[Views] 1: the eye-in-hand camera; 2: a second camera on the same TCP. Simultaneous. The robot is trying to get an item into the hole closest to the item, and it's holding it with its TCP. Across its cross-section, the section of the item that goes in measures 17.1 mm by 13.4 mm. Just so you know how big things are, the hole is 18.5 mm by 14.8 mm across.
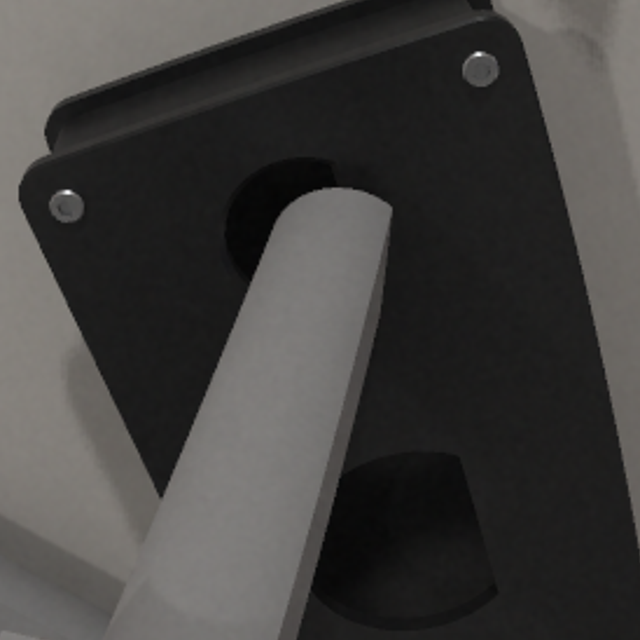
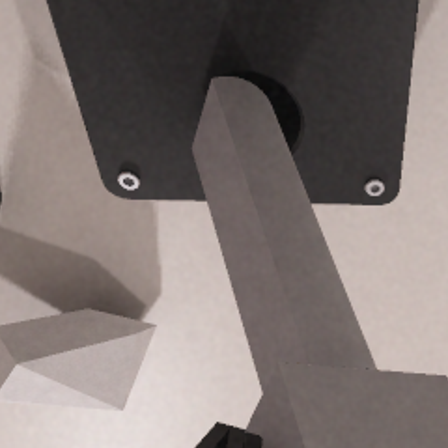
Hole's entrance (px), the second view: (251, 122)
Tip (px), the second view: (227, 122)
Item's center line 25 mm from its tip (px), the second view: (257, 209)
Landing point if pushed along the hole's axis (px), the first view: (342, 242)
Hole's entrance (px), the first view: (304, 238)
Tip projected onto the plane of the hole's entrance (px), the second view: (228, 111)
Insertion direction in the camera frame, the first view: [0.11, -0.51, 0.85]
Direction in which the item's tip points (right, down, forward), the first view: [0.31, -0.57, 0.76]
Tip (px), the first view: (343, 255)
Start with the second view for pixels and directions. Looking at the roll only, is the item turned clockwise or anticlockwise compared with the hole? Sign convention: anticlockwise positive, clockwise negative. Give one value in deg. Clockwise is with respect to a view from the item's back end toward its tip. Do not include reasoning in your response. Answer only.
-23
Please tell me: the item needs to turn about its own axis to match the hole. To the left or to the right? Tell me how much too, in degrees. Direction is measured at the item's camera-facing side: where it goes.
23 degrees left
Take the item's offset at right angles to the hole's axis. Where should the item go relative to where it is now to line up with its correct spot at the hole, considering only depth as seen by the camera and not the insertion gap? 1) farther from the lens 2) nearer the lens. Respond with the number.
1
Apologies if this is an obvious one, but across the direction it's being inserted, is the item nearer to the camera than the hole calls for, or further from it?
nearer
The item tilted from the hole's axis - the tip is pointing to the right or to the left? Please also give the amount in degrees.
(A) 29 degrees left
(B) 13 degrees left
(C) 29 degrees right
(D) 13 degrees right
B
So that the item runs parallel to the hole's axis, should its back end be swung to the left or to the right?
Left
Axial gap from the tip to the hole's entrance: 3.3 mm
